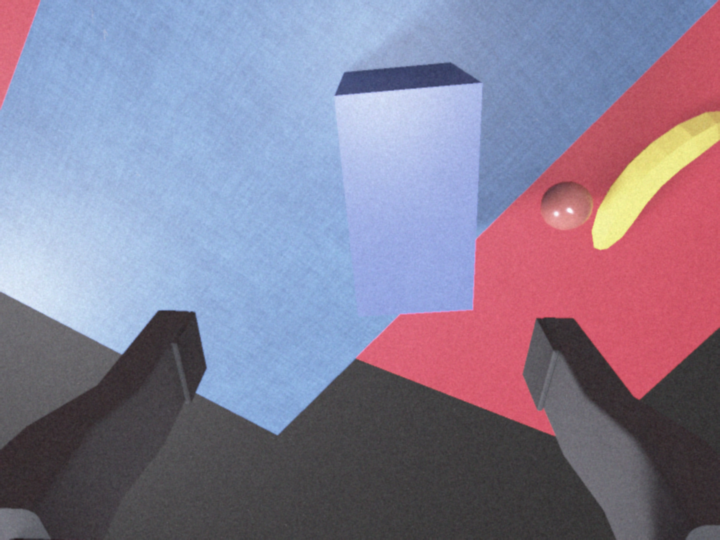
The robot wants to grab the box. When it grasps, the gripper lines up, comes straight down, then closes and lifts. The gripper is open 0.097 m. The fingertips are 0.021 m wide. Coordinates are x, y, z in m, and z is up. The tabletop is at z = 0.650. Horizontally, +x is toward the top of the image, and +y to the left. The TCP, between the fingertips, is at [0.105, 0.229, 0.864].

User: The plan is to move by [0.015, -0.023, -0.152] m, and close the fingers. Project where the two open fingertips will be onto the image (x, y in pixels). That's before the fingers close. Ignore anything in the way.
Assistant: [323, 152] and [493, 154]

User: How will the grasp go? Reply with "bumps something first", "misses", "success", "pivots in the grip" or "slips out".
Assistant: success
